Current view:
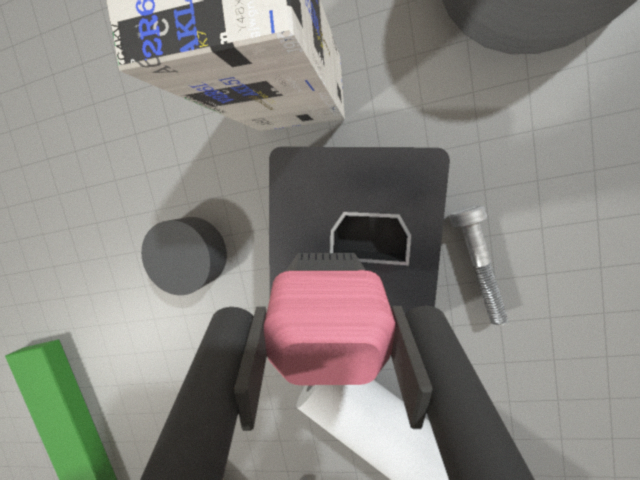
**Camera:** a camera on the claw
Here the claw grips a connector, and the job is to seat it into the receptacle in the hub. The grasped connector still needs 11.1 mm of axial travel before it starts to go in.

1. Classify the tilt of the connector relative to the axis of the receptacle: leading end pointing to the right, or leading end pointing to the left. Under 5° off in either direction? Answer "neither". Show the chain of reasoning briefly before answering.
Leading end at (325, 272)
30 mm back along its center line: (329, 354)
If it were straight, that would be at (298, 315)
The difference has a component of 29.7 px to the right
At about 4.91 px/mm, that's 29.7 / 4.91 = 6.0 mm
Its tail end leans asin(6.0 / 30) = 12° that way, so its leading end points to the left
=> Left
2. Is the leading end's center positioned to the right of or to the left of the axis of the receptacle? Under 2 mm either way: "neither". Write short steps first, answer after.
Leading end at (325, 272), receptacle at (369, 238)
Gap along the axis ≈ 11.1 mm
Pushed straight in, it lands at (332, 263)
Its miss has a component of 37.1 px to the left
Scale that way ≈ 3.14 px/mm
Offset = 37.1 / 3.14 = 11.8 mm
=> Left
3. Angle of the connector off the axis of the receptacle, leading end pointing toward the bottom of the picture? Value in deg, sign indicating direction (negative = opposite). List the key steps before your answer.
Leading end at (325, 272)
30 mm back along its center line: (329, 354)
If it were straight, that would be at (298, 315)
The difference has a component of 40.9 px toward the bottom of the picture
At about 4.65 px/mm, that's 40.9 / 4.65 = 8.8 mm
Its tail end leans asin(8.8 / 30) = 17° that way, so its leading end points toward the top of the picture
=> -17
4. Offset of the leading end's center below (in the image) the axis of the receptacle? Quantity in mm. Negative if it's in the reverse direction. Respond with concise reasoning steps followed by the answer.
Leading end at (325, 272), receptacle at (369, 238)
Gap along the axis ≈ 11.1 mm
Pushed straight in, it lands at (332, 263)
Its miss has a component of 26.5 px toward the bottom of the picture
Scale that way ≈ 3.07 px/mm
Offset = 26.5 / 3.07 = 8.6 mm
=> 8.6
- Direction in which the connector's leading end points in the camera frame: [-0.01, -0.46, 0.89]
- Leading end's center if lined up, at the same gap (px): (367, 244)
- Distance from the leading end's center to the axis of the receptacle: 14.6 mm
